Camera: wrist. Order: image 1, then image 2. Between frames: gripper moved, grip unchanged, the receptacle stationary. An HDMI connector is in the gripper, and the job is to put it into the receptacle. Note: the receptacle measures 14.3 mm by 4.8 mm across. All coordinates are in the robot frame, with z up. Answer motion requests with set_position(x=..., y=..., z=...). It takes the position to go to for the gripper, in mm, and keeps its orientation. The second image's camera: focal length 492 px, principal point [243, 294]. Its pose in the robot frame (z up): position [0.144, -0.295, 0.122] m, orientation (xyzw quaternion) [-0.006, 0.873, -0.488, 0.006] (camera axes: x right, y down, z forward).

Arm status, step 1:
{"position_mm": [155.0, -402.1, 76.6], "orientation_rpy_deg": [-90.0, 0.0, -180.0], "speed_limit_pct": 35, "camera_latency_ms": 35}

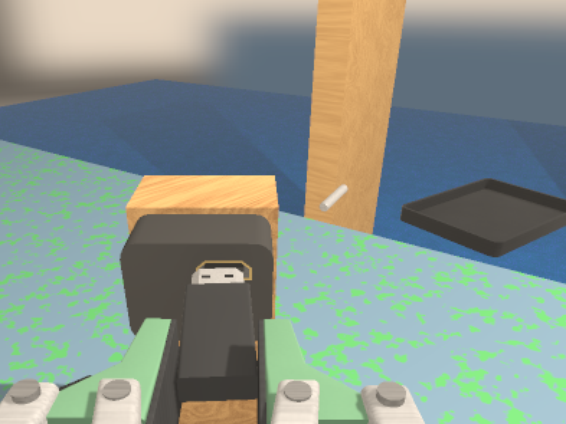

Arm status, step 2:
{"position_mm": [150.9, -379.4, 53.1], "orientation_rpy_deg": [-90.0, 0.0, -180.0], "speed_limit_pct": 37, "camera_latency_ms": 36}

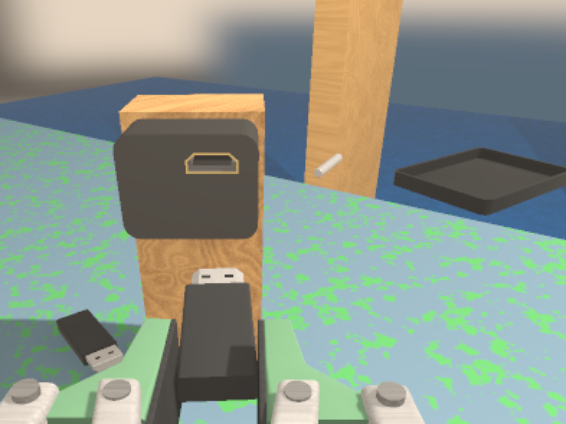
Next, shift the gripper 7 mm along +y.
set_position(x=150.9, y=-372.4, z=53.1)

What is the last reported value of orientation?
[-90.0, 0.0, -180.0]
